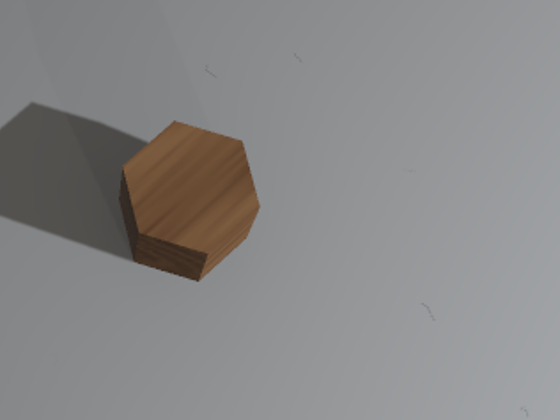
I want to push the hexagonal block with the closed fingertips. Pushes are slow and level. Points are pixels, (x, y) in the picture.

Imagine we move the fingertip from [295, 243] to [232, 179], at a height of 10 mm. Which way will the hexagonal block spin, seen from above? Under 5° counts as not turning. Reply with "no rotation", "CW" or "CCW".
CCW
